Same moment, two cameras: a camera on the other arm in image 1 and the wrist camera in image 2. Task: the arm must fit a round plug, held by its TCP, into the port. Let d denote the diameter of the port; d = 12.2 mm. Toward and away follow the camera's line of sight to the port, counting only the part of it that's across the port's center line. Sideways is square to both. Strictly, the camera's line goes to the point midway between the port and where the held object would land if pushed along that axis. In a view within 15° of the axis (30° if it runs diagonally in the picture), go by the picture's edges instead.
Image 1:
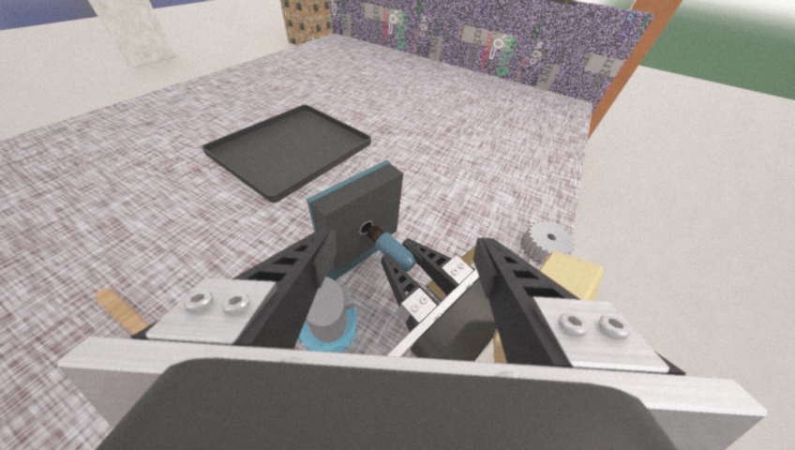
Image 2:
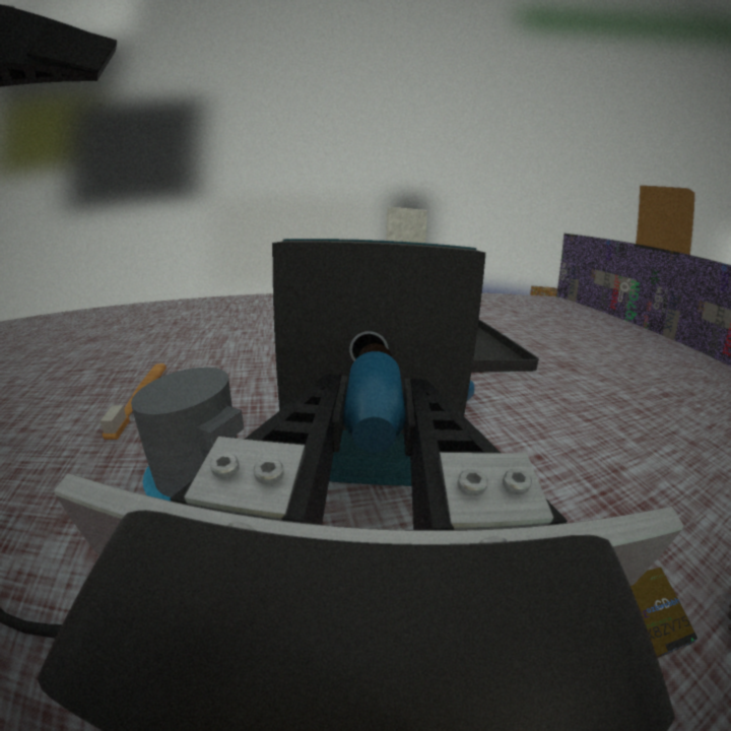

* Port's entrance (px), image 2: (368, 349)
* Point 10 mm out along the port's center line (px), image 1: (374, 234)
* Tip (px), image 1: (370, 229)

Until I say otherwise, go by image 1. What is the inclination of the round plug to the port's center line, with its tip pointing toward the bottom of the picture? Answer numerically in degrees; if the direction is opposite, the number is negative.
0
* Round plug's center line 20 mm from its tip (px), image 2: (374, 383)
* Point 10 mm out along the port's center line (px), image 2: (367, 359)
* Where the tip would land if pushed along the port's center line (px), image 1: (368, 227)
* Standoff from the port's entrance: 3.0 mm
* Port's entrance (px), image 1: (366, 227)
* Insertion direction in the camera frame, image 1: [-0.69, -0.58, 0.44]
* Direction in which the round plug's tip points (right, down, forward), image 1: [-0.70, -0.60, 0.40]

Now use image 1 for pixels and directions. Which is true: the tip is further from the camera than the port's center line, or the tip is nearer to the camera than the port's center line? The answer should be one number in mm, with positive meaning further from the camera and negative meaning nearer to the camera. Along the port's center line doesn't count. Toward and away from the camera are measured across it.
+2.7

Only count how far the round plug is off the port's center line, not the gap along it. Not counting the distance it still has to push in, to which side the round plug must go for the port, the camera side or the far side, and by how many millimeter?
To the camera side, 2.7 mm.
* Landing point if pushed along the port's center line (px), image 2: (375, 354)
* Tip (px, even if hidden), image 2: (375, 357)

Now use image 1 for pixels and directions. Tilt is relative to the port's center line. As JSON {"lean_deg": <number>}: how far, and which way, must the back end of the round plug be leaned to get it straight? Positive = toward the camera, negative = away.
{"lean_deg": 3}

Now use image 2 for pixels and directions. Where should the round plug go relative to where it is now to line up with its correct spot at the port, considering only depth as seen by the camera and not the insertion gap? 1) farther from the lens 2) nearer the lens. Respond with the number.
2

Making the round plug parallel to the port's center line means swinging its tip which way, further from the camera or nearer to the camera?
Further

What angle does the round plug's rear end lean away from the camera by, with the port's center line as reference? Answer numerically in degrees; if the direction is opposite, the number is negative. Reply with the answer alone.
+2
